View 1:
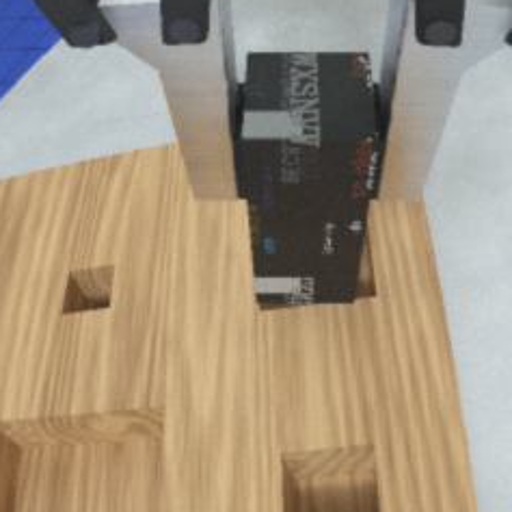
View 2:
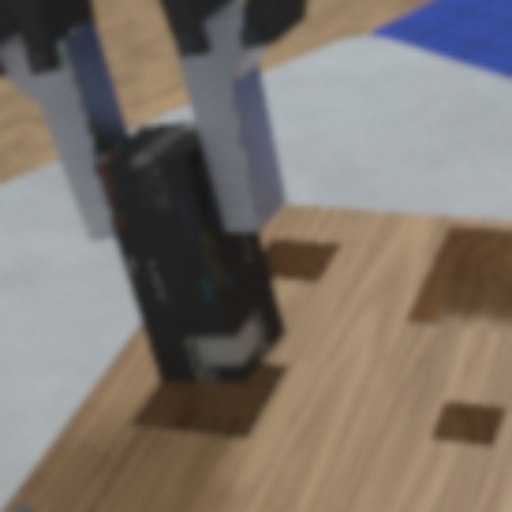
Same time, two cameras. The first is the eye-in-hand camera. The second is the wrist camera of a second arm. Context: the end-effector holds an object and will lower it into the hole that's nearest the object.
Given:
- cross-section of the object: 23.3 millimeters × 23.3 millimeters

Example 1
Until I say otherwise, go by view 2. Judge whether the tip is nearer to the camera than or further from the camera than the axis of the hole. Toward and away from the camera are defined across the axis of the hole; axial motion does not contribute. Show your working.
View 2: tip at (224, 358), hole at (211, 394)
View 1: tip at (304, 262), hole at (314, 256)
Let g be the gap along the axis, d the offset away from view 2's camera, and s the offset to the right in view 2
s ≈ 4.4 mm
In view 2 it looks 7.9 mm out along the axis: 0.82 g + 0.58 d = 7.9
In view 1 it looks -0.8 mm out along the axis: 0.62 g - 0.74 d - 0.25 s = -0.8
Solving: g = 6.2 mm, d = 4.8 mm
=> further
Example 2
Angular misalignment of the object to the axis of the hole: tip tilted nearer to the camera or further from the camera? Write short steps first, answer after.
Tip at (224, 358)
50 mm back along its center line: (169, 166)
If it were straight, that would be at (196, 173)
The difference has a component of 14.5 px further from the camera
At about 1.99 px/mm, that's 14.5 / 1.99 = 7.3 mm
Its top leans asin(7.3 / 50) = 8° that way, so its tip points nearer to the camera
=> nearer
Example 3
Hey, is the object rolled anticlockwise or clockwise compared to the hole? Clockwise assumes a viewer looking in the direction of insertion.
clockwise
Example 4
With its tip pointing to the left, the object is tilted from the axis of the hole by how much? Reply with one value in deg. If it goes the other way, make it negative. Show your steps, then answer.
Tip at (224, 358)
50 mm back along its center line: (169, 166)
If it were straight, that would be at (196, 173)
The difference has a component of 25.2 px to the left
At about 4.5 px/mm, that's 25.2 / 4.5 = 5.6 mm
Its top leans asin(5.6 / 50) = 6° that way, so its tip points to the right
=> -6
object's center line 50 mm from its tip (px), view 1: (308, 117)
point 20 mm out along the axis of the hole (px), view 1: (302, 205)
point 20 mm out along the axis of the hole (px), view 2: (200, 324)
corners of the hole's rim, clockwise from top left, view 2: (178, 353), (289, 365), (248, 439), (130, 425)
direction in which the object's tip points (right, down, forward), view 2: [0.21, 0.90, 0.38]
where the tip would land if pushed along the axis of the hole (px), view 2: (227, 379)
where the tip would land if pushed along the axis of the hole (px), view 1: (308, 277)
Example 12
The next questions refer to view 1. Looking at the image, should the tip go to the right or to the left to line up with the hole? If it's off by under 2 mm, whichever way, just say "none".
right
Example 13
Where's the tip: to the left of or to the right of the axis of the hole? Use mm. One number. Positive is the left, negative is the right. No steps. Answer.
2.6
